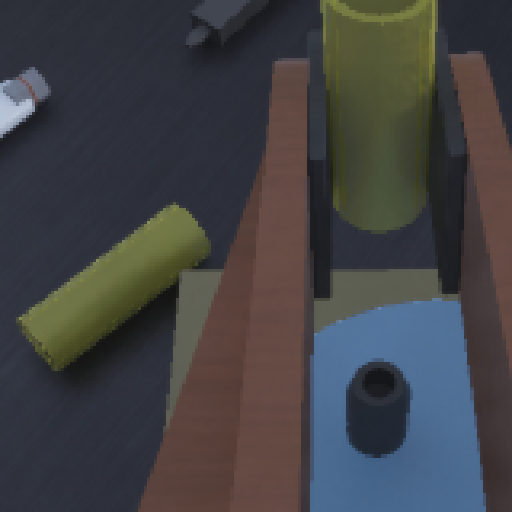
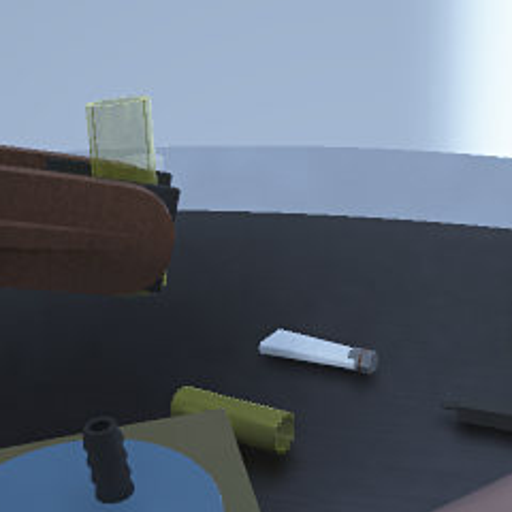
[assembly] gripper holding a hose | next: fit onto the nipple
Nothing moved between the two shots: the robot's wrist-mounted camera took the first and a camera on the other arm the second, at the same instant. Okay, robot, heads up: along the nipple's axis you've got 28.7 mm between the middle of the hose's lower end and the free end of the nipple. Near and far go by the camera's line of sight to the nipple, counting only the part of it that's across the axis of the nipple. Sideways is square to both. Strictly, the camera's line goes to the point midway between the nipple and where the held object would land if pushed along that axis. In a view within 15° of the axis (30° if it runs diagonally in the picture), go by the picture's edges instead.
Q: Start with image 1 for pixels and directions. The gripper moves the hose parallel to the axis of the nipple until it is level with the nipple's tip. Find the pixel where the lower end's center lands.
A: (376, 306)
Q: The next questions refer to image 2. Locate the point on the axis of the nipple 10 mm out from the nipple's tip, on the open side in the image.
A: (91, 383)
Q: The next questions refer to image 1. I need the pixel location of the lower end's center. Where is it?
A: (379, 193)
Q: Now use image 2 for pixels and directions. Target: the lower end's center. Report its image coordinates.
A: (136, 287)
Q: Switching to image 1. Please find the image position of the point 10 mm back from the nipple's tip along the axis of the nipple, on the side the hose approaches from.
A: (380, 351)
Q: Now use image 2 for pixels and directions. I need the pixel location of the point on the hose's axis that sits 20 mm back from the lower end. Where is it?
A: (125, 186)
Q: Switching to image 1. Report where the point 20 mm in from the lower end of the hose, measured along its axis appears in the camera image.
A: (379, 87)
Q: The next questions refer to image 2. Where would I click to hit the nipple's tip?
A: (99, 425)
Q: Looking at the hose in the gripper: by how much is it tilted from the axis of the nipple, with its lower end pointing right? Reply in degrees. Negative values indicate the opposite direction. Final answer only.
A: -1
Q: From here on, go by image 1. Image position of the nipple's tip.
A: (378, 383)
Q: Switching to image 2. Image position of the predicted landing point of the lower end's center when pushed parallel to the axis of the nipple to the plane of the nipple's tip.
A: (156, 414)
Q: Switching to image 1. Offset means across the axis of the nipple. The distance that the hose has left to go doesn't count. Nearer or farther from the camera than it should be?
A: farther
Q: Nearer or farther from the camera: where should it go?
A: nearer
